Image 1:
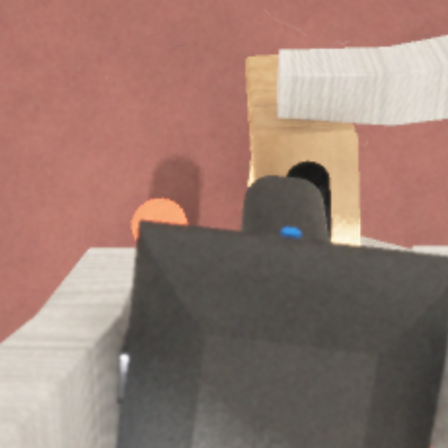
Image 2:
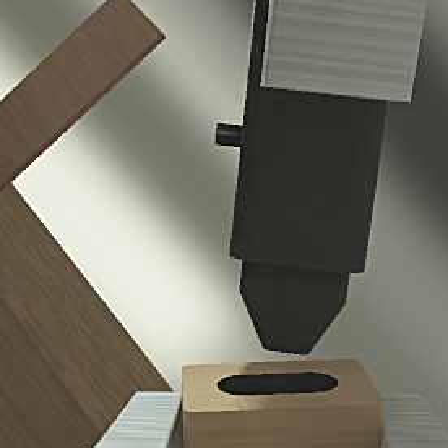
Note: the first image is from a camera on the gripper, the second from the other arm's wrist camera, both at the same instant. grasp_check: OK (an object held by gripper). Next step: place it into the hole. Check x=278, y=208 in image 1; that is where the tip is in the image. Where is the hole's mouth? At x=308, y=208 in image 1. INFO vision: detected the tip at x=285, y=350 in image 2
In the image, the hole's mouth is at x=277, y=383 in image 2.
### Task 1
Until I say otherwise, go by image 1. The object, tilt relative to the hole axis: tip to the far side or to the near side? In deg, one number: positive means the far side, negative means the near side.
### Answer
+7
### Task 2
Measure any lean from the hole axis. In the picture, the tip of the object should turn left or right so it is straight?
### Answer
left
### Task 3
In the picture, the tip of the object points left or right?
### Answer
right
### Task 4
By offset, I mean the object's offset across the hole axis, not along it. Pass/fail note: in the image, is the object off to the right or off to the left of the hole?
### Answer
Off to the left
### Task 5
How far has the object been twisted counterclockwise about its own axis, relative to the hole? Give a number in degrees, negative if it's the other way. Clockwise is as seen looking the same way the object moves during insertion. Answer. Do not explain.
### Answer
-10
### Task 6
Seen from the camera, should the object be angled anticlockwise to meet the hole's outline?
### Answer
Yes
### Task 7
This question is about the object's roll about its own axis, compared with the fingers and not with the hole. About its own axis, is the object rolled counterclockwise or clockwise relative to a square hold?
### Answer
clockwise
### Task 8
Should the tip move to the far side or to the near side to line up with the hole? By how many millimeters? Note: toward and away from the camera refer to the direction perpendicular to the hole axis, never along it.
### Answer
2.4 mm to the far side
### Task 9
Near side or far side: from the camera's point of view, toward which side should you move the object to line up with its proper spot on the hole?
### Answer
Far side
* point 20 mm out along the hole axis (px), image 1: x=321, y=267
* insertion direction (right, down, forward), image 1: [-0.06, -0.34, 0.94]
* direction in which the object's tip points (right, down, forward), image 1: [0.00, -0.23, 0.97]
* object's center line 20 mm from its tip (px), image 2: x=302, y=213
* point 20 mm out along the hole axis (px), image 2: x=279, y=244
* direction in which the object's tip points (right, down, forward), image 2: [-0.11, 0.97, 0.21]
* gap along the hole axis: 3.0 mm
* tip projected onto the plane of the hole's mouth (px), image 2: x=285, y=369
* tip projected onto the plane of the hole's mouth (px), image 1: x=277, y=200
